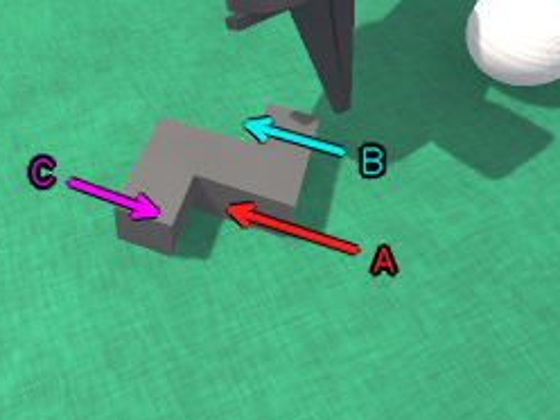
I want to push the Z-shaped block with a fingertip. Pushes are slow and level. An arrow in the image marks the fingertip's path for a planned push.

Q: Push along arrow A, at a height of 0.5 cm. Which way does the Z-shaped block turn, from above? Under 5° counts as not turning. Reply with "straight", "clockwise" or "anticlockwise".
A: clockwise
